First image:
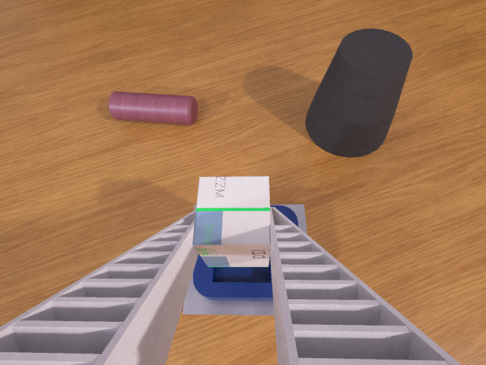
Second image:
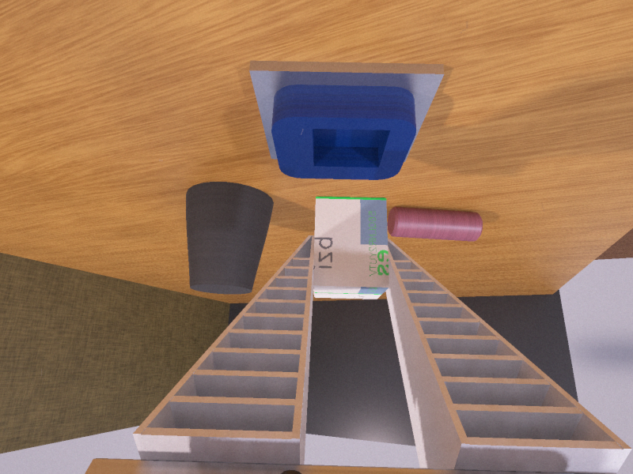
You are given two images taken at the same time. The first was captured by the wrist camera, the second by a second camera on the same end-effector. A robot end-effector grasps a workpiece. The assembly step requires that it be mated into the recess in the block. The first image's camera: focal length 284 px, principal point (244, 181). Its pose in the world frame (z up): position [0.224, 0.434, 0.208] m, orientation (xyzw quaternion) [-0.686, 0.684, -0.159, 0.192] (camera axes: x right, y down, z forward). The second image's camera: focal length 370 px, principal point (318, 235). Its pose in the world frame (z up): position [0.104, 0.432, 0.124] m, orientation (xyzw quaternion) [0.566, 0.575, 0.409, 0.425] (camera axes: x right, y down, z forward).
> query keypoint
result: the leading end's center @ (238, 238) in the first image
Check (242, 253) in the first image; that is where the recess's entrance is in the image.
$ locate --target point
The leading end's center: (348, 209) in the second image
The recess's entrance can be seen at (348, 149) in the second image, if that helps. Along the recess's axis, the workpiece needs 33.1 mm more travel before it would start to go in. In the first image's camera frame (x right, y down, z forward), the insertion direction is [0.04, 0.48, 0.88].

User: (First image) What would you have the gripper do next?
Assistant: It's lined up and straight, so push it straight in.
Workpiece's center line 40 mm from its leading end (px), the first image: (233, 209)
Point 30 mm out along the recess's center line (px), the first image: (239, 239)
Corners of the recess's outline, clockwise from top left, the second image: (312, 128), (390, 130), (378, 167), (313, 166)
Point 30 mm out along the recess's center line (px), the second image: (348, 203)
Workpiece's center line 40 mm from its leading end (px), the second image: (348, 291)
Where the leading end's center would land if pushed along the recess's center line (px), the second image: (348, 149)
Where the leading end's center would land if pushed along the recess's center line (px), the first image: (242, 253)
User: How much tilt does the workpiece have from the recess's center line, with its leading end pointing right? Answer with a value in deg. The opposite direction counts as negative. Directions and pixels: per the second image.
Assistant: 0
